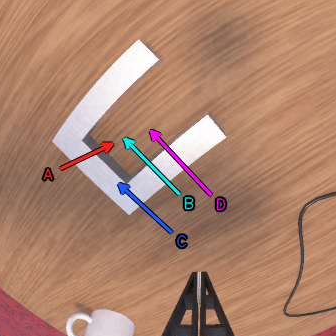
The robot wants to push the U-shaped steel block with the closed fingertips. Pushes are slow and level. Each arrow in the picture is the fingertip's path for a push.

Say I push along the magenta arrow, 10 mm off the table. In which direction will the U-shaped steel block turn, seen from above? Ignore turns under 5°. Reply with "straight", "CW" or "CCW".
CCW
